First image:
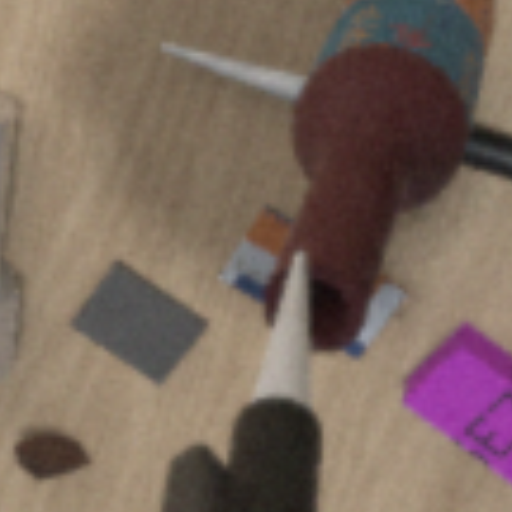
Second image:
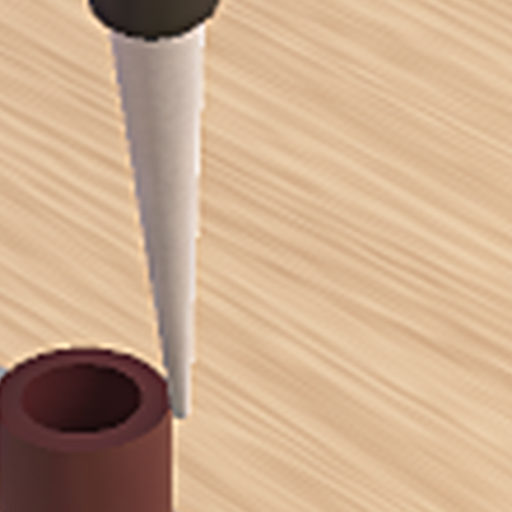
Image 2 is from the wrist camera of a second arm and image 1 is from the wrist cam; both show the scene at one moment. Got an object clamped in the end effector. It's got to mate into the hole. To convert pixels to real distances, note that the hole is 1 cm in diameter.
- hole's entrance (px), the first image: (313, 309)
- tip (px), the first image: (300, 256)
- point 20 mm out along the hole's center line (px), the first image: (283, 390)
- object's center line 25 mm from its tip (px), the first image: (288, 351)
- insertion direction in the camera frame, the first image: [0.24, -0.47, 0.85]
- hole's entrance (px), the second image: (81, 398)
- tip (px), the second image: (180, 413)
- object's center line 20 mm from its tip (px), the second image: (169, 226)
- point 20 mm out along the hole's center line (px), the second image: (74, 190)
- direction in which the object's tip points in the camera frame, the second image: [0.06, 0.82, 0.57]
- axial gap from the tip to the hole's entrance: 0.3 mm
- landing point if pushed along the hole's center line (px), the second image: (181, 415)
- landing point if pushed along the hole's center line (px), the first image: (301, 255)

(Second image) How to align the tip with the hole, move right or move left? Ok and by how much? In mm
8.1 mm left

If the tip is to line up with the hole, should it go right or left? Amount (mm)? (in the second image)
8.1 mm left

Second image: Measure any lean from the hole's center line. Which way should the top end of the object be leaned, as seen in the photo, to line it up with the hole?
Right

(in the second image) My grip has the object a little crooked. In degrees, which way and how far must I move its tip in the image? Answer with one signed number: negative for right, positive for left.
2°

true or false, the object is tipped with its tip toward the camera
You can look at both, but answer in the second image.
false

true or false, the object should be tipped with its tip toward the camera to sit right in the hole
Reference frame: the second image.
true

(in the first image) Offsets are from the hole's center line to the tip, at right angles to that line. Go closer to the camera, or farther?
Farther.

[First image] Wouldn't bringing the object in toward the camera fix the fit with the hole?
No
